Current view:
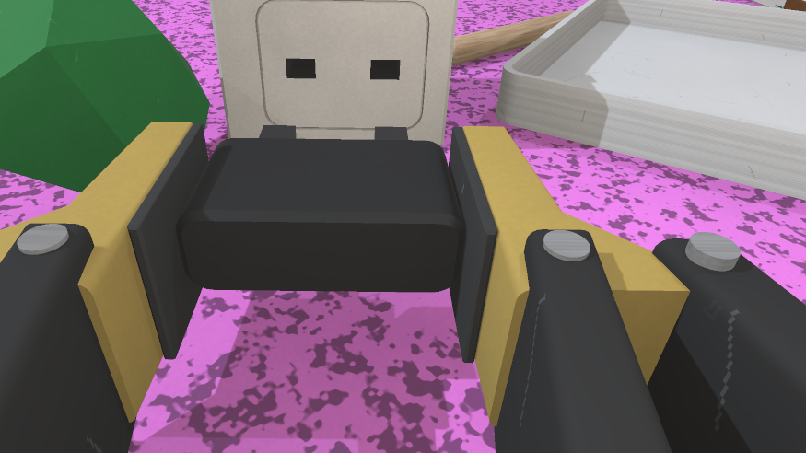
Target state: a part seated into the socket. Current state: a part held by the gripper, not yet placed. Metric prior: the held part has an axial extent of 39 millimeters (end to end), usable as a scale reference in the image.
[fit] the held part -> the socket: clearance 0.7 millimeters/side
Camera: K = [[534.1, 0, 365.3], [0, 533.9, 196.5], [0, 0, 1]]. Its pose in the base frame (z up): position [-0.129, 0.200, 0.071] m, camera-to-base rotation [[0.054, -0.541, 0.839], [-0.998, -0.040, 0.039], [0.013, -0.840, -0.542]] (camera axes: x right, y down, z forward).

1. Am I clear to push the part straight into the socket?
Yes. It's lined up and straight, so guide it straight in.
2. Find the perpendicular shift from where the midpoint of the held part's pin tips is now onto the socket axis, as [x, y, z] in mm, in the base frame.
[0.0, 0.0, -0.1]
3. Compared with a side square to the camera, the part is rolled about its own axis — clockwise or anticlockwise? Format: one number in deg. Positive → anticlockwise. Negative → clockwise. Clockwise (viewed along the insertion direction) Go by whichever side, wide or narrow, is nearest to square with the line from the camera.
7.1
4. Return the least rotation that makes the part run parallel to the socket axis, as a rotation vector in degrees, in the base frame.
[0, 0, 0]
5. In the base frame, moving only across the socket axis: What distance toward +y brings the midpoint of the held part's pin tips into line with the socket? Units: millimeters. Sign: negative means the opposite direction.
0.0
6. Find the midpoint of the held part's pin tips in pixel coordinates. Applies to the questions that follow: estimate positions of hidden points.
(335, 134)
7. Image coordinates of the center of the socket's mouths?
(343, 69)
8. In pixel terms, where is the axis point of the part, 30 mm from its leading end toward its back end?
(325, 219)
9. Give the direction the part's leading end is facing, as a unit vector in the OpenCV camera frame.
[0.00, -0.54, 0.84]
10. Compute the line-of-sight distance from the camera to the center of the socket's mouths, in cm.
14.3 cm
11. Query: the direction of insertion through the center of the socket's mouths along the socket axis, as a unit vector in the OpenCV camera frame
[0.00, -0.54, 0.84]
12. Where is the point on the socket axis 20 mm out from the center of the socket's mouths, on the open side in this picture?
(339, 99)
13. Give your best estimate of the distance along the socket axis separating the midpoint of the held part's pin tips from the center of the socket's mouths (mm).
38.3 mm
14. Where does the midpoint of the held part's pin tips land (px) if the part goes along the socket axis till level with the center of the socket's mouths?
(343, 69)
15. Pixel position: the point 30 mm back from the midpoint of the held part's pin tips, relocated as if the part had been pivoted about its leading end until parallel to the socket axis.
(325, 220)
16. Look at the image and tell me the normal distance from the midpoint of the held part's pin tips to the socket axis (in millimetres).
0.1 mm
